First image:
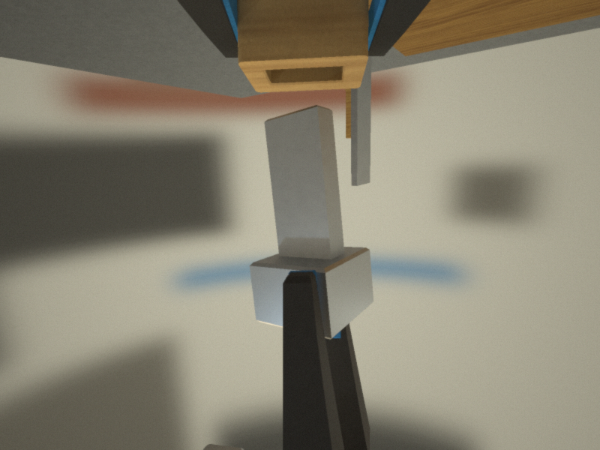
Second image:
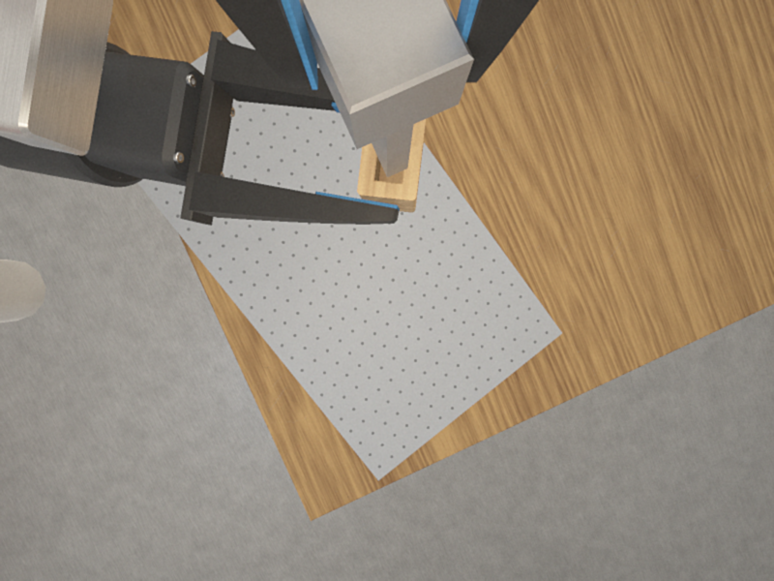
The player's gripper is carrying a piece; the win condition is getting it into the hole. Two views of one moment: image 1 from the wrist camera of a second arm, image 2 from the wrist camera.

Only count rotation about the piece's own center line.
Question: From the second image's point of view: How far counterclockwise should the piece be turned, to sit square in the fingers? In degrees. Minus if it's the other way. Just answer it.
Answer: -23
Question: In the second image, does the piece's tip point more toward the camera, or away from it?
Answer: away
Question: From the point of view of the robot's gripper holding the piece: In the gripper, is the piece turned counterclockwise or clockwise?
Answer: counterclockwise
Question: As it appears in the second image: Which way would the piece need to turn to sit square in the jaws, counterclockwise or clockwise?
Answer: clockwise
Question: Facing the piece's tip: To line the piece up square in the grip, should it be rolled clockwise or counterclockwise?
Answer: counterclockwise
